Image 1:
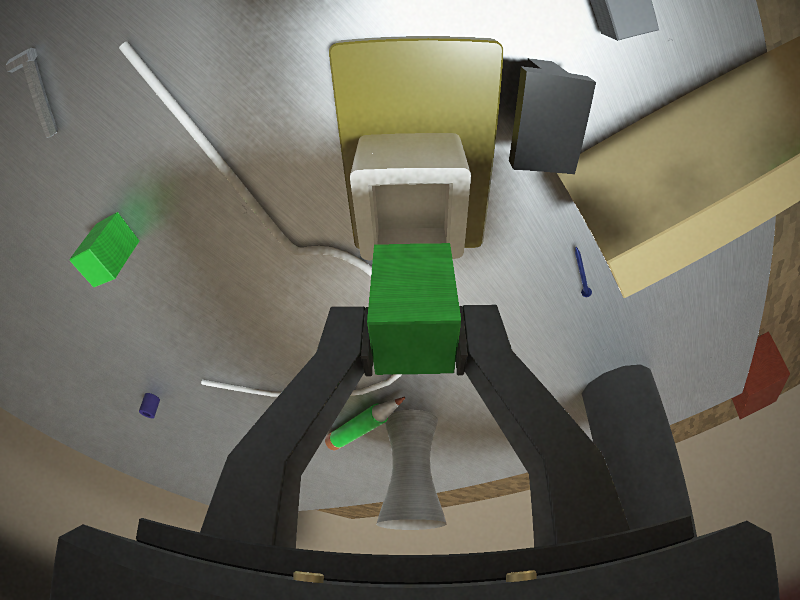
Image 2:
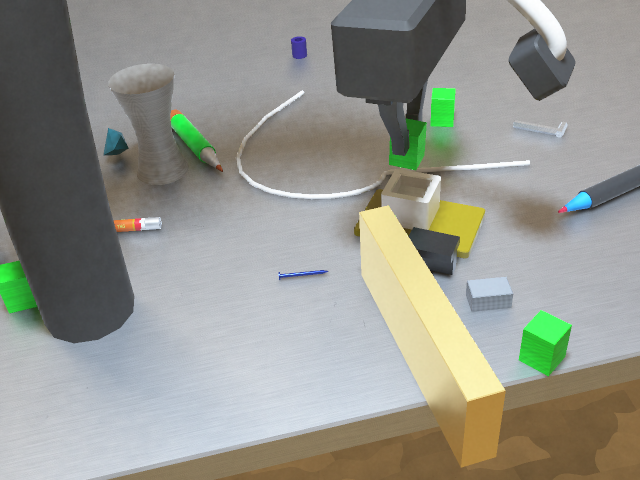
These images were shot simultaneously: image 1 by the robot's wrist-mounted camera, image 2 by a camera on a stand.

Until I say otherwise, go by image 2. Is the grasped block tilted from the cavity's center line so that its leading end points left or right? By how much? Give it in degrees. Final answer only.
Left, 2°
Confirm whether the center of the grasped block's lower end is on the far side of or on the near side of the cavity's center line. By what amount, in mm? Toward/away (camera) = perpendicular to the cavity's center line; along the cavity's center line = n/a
Far side, 1 mm
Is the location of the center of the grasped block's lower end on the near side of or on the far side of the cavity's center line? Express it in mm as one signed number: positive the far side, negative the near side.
1
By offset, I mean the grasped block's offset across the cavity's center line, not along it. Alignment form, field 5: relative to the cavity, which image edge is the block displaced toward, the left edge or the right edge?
Left edge
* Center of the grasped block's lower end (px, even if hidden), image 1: (412, 271)
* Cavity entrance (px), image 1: (411, 217)
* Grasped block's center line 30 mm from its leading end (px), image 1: (414, 345)
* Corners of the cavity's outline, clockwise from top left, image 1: (371, 187), (449, 185), (446, 245), (377, 246)
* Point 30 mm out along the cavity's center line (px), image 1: (412, 275)
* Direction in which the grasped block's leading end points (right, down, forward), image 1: [0.00, -0.74, 0.68]
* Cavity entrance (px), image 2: (411, 185)
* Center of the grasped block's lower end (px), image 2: (406, 160)
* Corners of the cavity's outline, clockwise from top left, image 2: (401, 174), (431, 179), (422, 197), (391, 191)
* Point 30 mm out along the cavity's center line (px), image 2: (412, 154)
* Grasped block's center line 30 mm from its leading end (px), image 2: (408, 128)
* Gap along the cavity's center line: 24 mm
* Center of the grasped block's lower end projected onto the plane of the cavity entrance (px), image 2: (406, 184)
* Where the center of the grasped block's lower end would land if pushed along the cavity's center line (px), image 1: (411, 227)
